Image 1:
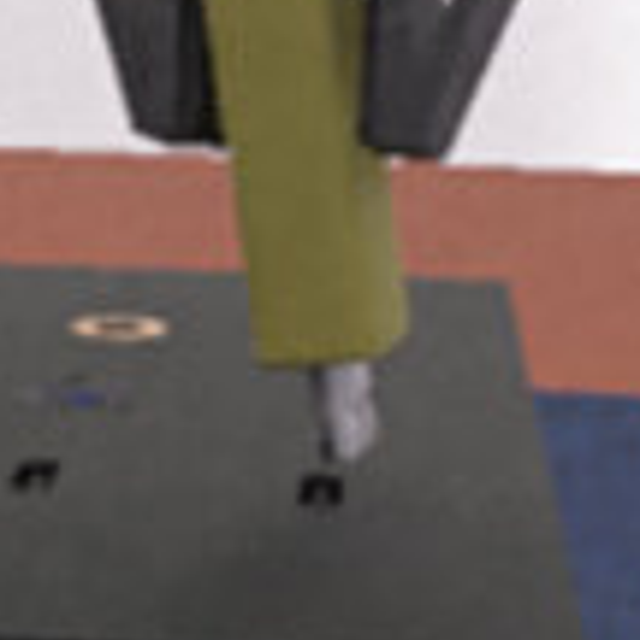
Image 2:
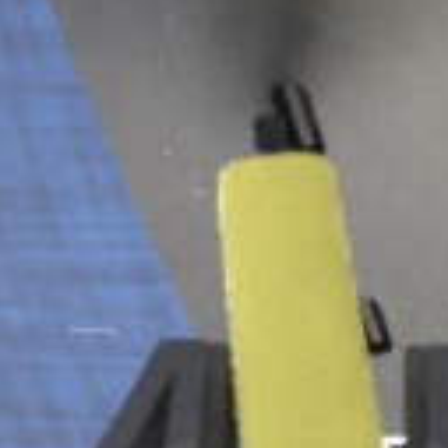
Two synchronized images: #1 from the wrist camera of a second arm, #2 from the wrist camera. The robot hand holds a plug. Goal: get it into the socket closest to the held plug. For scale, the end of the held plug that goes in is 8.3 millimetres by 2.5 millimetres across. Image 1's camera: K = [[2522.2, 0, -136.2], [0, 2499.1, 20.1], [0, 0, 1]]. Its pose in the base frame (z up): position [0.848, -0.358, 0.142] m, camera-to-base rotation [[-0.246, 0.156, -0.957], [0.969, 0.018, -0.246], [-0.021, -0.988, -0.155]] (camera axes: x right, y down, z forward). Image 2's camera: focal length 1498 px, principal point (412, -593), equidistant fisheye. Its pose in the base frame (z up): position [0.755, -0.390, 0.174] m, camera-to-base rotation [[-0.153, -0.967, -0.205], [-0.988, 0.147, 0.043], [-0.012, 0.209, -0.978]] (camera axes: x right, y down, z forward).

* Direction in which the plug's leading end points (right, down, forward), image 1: [0.14, 0.99, 0.00]
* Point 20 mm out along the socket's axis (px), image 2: (281, 322)
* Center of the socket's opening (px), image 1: (320, 489)
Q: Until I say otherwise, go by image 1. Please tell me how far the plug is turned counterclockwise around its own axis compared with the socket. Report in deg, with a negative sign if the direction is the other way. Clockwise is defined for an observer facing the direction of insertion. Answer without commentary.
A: -11
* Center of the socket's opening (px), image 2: (298, 122)
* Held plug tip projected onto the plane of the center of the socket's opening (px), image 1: (350, 491)
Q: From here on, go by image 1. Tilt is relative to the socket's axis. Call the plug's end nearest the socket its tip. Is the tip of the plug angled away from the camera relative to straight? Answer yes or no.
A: no
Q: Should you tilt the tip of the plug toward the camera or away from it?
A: away
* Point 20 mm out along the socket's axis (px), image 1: (323, 198)
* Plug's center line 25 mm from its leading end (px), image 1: (298, 87)
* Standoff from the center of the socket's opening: 2.7 mm
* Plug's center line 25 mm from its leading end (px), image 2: (306, 416)
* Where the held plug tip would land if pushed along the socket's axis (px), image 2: (273, 125)
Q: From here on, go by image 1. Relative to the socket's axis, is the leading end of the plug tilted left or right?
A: Right
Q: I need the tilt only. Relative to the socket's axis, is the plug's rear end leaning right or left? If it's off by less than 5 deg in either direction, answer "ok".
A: Left
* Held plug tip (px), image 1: (350, 452)
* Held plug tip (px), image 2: (270, 149)
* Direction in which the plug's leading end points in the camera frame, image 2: [-0.16, -0.30, 0.94]
